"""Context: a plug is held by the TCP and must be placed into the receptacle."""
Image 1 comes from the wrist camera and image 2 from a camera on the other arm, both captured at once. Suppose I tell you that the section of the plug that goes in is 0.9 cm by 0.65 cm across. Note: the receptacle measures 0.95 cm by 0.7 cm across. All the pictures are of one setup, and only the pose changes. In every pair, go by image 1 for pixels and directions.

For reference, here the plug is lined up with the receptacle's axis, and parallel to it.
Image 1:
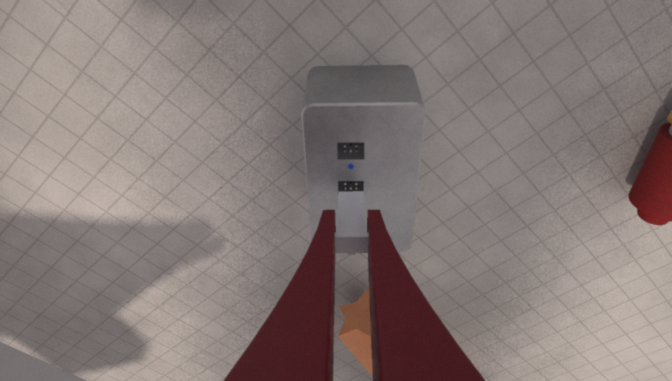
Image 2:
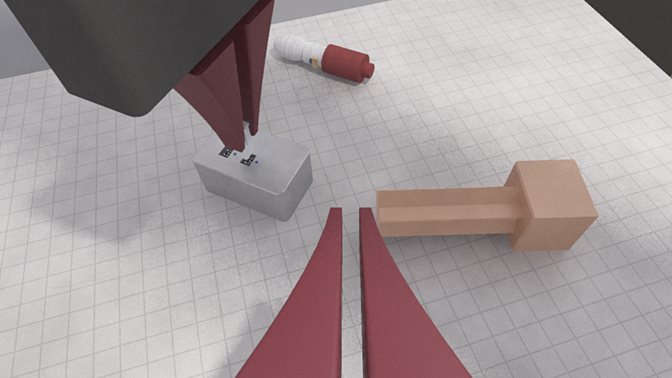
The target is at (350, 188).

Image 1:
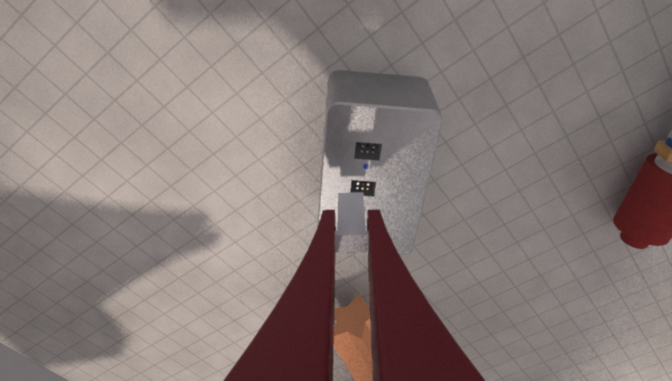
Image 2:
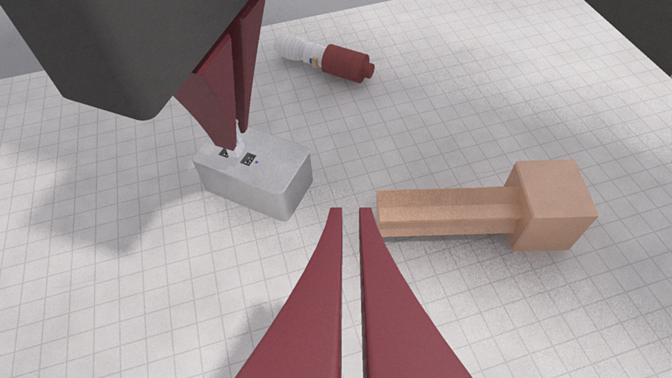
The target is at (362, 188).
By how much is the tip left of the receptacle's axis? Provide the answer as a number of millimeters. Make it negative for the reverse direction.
5
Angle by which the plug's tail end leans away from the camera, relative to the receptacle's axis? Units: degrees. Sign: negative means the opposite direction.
0
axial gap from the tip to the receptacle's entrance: 12 mm

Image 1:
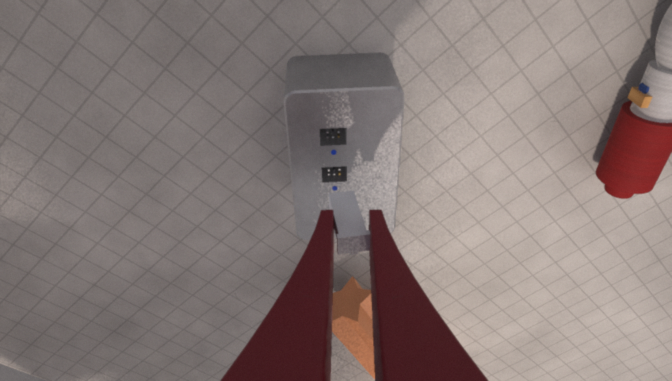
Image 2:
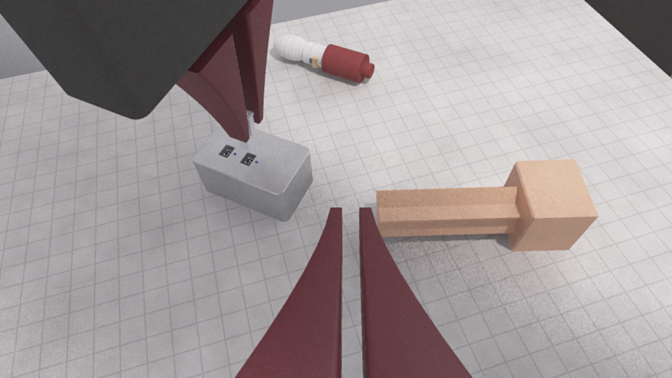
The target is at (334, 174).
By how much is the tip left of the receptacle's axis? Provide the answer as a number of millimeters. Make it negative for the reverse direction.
-2
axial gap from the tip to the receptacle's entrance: 12 mm

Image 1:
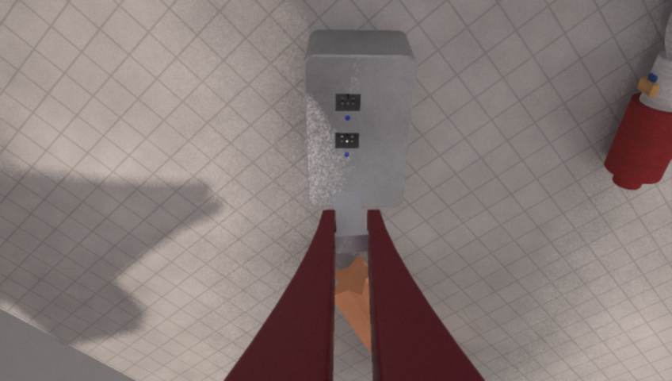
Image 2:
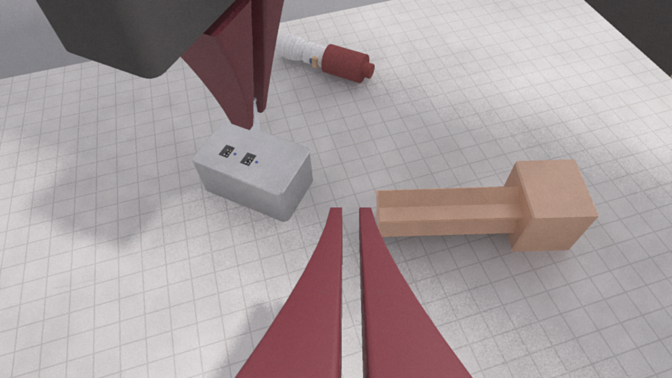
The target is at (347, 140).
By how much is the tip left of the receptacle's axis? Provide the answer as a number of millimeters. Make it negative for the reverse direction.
0
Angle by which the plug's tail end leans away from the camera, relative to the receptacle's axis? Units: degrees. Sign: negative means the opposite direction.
0
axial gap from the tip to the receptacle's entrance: 27 mm

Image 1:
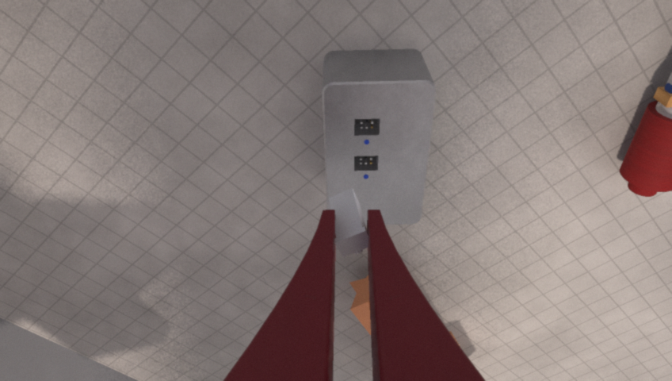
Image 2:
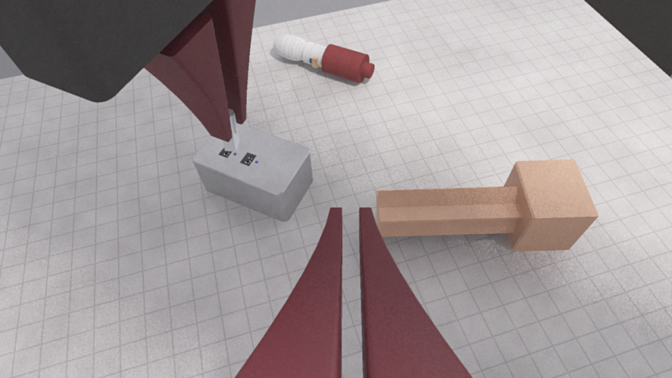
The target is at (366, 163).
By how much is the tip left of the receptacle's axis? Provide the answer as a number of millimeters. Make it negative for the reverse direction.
9
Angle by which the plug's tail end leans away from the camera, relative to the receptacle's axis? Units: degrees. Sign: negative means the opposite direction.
0
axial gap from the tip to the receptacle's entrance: 23 mm

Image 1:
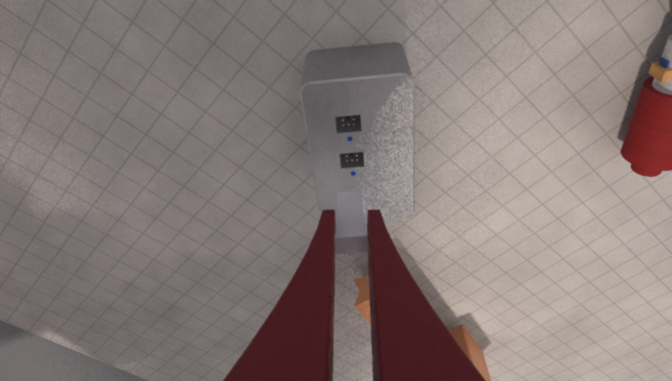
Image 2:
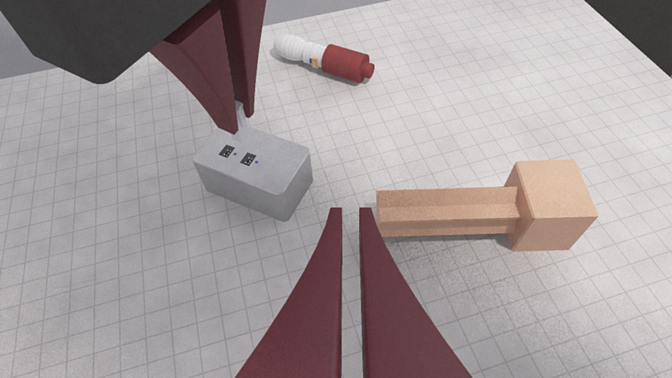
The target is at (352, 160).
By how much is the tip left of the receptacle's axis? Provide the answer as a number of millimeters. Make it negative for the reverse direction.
1
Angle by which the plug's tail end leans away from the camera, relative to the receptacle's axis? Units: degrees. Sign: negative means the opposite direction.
0
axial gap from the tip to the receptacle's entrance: 23 mm
